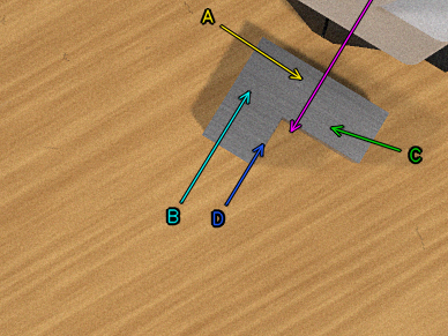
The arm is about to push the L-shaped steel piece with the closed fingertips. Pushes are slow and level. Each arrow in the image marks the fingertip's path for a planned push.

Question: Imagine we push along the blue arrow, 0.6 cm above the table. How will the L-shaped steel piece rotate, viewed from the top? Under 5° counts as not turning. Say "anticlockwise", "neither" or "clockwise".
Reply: neither
